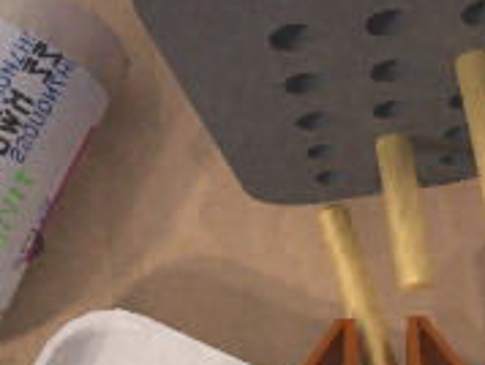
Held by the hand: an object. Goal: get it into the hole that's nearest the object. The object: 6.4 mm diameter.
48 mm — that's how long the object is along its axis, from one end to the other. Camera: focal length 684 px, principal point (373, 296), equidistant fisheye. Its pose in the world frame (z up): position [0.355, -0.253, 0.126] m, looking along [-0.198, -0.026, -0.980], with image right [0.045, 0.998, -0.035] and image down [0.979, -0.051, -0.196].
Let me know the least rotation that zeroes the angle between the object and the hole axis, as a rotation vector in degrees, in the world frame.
[0, 0, -9]

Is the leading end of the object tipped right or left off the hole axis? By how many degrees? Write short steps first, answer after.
Leading end at (331, 209)
30 mm back along its center line: (376, 355)
If it were straight, that would be at (352, 360)
The difference has a component of 24.6 px right
At about 5.35 px/mm, that's 24.6 / 5.35 = 4.6 mm
Its back end leans asin(4.6 / 30) = 9° that way, so its leading end points left
Final answer: Left, 9°

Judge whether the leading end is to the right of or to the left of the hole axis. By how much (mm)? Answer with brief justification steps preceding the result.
Leading end at (331, 209), hole at (329, 177)
Gap along the axis ≈ 7.8 mm
Pushed straight in, it lands at (326, 173)
Its miss has a component of 2.7 px left
Scale that way ≈ 4.97 px/mm
Offset = 2.7 / 4.97 = 0.5 mm
Final answer: Left, 0.5 mm

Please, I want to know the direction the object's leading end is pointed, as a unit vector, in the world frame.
[-0.97, -0.25, 0.00]

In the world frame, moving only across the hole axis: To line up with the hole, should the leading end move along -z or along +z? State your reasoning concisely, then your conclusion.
Move right ≈ 0.5 mm, along [-0.10, 0.99, -0.05]
Move to the far side ≈ 2.3 mm, along [0.00, -0.05, -1.00]
z: 0.5 × -0.05 + 2.3 × -1.0 = -2.3 mm
Final answer: -z
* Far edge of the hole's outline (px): (330, 182)
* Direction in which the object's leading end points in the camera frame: [-0.29, -0.94, 0.19]
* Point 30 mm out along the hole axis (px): (349, 321)
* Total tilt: 9°
